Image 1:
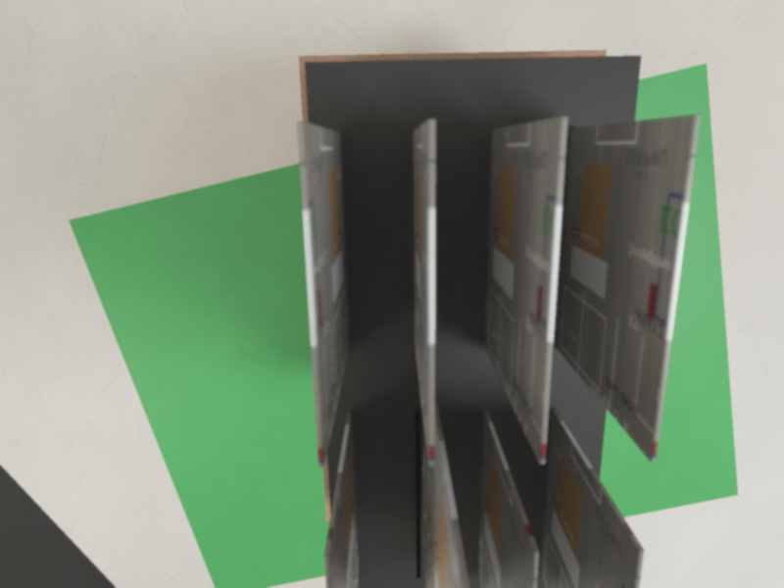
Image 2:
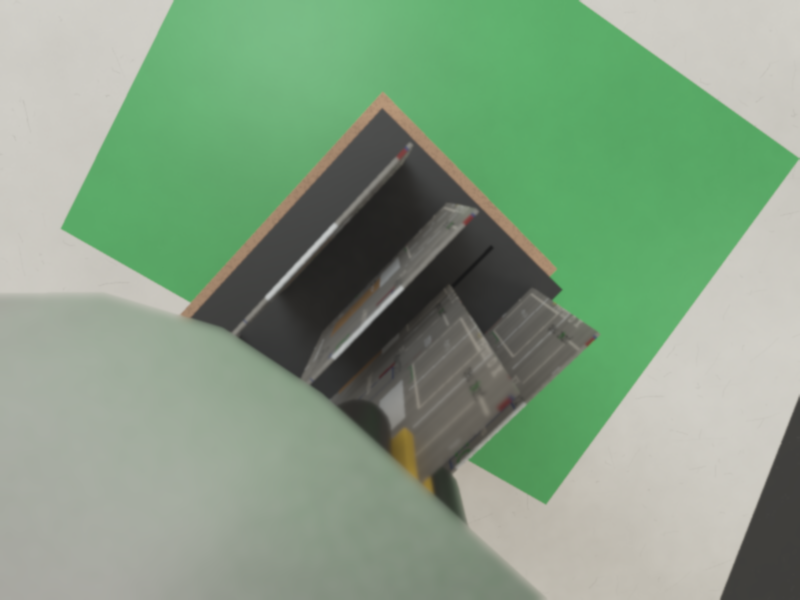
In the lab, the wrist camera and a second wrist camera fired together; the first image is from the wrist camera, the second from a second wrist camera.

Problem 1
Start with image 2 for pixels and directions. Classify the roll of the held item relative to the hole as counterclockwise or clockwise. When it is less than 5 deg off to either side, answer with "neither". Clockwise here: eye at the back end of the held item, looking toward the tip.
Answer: neither

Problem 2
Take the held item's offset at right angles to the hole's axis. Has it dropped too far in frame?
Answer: Yes

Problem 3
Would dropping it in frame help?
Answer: No

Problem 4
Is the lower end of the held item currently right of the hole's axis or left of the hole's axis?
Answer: left

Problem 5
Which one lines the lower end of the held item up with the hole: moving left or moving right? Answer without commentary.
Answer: right
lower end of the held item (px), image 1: (425, 449)
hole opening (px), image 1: (418, 498)
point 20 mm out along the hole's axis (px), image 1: (422, 550)
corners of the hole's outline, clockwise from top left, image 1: (415, 413), (420, 413), (420, 575), (416, 575)
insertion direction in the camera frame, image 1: [0.00, -0.27, 0.96]
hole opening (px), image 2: (428, 311)
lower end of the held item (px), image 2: (385, 347)
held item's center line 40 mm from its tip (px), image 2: (384, 397)
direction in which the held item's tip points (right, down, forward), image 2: [-0.02, -0.20, 0.98]
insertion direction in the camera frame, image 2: [-0.02, -0.20, 0.98]
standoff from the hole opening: 2 mm
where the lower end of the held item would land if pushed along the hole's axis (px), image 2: (385, 345)
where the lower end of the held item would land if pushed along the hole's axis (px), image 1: (424, 445)

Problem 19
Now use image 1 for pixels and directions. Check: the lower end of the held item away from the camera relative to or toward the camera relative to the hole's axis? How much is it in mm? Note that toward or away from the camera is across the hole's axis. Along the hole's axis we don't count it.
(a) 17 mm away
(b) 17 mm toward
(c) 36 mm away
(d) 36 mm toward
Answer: b

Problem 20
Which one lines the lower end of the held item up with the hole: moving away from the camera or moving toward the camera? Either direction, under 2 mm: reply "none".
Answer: away
